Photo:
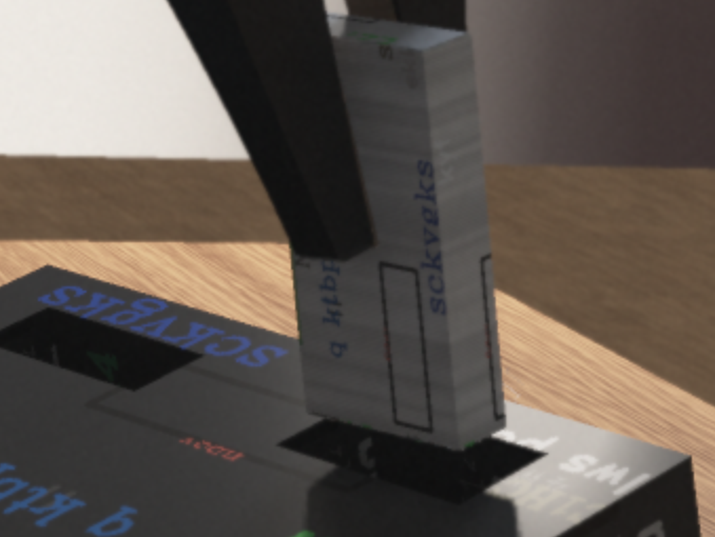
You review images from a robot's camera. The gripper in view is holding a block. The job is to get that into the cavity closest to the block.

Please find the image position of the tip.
(405, 421)
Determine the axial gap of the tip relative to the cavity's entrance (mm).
3.7
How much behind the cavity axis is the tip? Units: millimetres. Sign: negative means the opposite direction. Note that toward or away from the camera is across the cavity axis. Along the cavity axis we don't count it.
-0.1
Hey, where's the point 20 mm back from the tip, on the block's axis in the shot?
(390, 264)
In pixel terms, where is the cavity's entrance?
(410, 449)
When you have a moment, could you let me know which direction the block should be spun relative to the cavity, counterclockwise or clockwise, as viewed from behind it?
Clockwise
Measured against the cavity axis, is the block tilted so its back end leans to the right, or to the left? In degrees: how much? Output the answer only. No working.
2.7 deg right
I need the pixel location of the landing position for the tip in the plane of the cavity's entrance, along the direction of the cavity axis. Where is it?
(409, 449)
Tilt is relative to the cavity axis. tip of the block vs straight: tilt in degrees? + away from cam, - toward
-3.9°
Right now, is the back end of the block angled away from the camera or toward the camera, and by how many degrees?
Away from the camera, 3.9 degrees
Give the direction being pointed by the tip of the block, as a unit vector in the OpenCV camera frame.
[0.07, 0.97, 0.24]
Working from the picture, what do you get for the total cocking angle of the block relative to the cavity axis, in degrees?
4.7
